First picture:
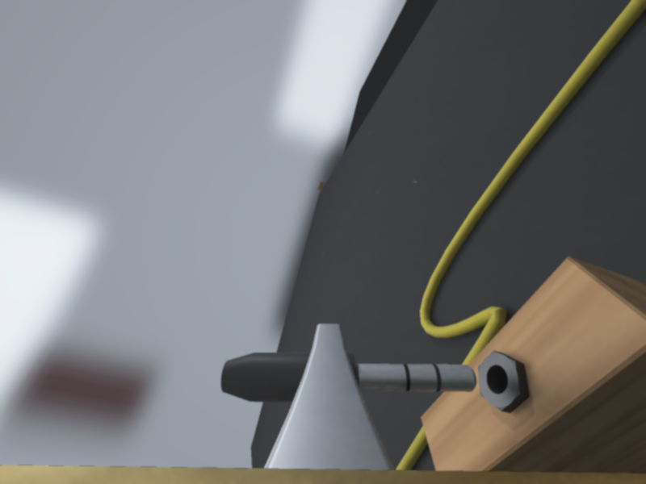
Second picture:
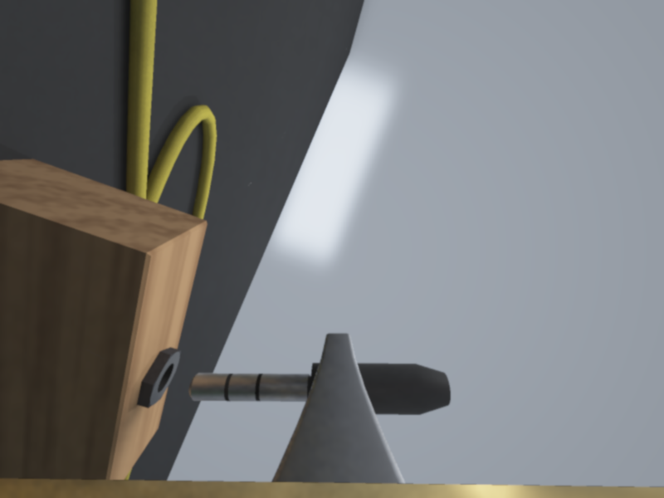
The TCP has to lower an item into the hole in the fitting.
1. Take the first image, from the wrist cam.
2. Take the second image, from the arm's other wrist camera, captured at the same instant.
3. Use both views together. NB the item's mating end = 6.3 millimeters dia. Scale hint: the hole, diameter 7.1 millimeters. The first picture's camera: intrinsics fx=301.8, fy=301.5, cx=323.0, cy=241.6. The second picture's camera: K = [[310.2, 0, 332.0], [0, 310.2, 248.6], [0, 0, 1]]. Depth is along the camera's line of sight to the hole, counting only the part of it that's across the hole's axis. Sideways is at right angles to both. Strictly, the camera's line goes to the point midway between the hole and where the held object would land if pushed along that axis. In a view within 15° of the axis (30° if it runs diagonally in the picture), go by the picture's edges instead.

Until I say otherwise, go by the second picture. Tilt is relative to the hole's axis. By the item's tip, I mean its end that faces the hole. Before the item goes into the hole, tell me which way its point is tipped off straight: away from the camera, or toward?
Away
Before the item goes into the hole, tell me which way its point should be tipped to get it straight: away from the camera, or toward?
Toward
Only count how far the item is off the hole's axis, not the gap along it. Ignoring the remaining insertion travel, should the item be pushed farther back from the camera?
Yes.
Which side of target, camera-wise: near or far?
Near.
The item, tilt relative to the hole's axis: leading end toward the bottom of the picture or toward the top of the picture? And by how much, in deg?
15 degrees down
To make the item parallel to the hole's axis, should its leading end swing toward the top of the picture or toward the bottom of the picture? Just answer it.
up
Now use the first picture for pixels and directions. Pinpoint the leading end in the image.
(472, 377)
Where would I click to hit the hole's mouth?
(496, 379)
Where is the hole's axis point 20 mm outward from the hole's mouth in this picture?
(429, 362)
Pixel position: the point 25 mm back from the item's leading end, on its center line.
(373, 377)
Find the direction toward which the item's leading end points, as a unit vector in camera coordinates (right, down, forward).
[1.00, 0.00, -0.02]
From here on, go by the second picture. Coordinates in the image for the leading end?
(193, 386)
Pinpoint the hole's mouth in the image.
(165, 377)
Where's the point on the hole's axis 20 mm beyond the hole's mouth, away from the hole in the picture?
(241, 401)
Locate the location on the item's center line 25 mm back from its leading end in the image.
(292, 387)
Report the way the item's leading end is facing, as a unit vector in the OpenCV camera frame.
[-1.00, 0.00, 0.02]
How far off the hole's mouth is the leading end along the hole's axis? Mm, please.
7 mm
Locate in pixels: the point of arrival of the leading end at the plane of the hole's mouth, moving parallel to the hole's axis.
(164, 377)
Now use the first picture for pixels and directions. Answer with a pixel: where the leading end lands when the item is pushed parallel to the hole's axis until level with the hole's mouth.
(496, 384)
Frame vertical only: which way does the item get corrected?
Toward the top
